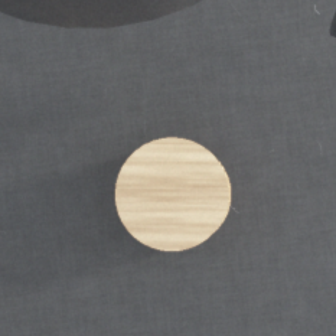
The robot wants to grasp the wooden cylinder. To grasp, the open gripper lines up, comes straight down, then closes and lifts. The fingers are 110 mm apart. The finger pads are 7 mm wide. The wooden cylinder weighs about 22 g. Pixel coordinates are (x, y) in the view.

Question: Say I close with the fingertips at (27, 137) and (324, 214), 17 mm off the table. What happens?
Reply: It's held firmly, and lifts cleanly.
